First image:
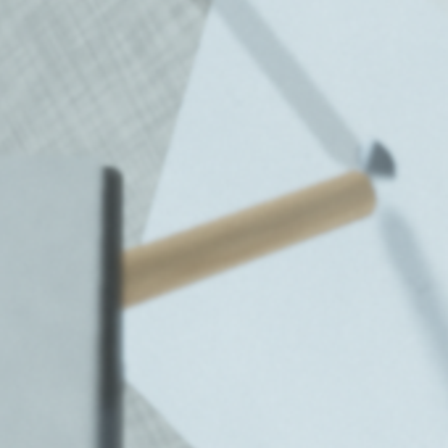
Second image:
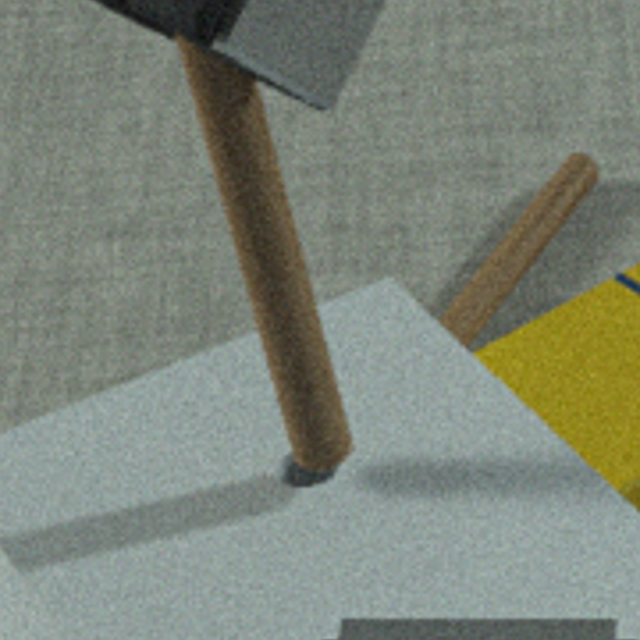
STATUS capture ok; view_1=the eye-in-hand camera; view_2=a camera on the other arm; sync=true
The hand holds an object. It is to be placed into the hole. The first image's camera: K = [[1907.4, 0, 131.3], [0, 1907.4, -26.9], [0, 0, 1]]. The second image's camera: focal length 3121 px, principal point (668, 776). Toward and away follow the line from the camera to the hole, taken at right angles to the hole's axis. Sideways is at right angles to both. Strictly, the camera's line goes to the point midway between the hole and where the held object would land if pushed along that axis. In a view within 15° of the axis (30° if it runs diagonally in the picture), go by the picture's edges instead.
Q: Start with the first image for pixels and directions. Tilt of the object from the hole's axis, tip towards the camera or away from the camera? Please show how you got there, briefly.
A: Tip at (361, 193)
20 mm back along its center line: (183, 258)
If it were straight, that would be at (182, 288)
The difference has a component of 13.0 px towards the camera
At about 8.09 px/mm, that's 13.0 / 8.09 = 1.6 mm
Its back end leans asin(1.6 / 20) = 5° that way, so its tip points away from the camera
Answer: away
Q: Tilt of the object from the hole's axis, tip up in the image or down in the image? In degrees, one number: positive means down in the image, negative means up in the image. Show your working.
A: Tip at (361, 193)
20 mm back along its center line: (183, 258)
If it were straight, that would be at (182, 288)
The difference has a component of 25.8 px up in the image
At about 13.82 px/mm, that's 25.8 / 13.82 = 1.9 mm
Its back end leans asin(1.9 / 20) = 5° that way, so its tip points down in the image
Answer: 5
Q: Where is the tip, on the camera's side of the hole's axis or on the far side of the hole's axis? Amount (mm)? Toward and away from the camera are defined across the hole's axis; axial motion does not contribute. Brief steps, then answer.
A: The first image: tip at (361, 193), hole at (376, 163)
The second image: tip at (325, 457), hole at (306, 467)
Let g be the gap along the axis, d the offset away from the first image's camera, and s the offset downward in the first image
s ≈ 1.5 mm
In the first image it looks 2.2 mm out along the axis: 0.73 g + 0.68 d = 2.2
In the second image it looks 0.5 mm out along the axis: 0.8 g - 0.59 d - 0.09 s = 0.5
Solving: g = 1.8 mm, d = 1.3 mm
Answer: far side, 1.3 mm
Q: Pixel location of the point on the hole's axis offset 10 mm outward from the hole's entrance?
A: (291, 207)
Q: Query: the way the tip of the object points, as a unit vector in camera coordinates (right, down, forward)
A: [0.73, -0.16, 0.67]
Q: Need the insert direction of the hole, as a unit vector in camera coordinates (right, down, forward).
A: [0.73, -0.28, 0.62]
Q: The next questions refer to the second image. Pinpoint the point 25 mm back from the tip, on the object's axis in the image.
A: (231, 115)
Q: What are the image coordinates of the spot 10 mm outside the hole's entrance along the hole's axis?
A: (284, 344)
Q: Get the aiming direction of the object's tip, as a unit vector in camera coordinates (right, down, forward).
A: [0.16, 0.77, 0.62]
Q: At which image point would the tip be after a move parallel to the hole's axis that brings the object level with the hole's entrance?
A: (328, 477)
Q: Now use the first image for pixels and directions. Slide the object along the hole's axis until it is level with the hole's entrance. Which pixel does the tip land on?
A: (375, 185)
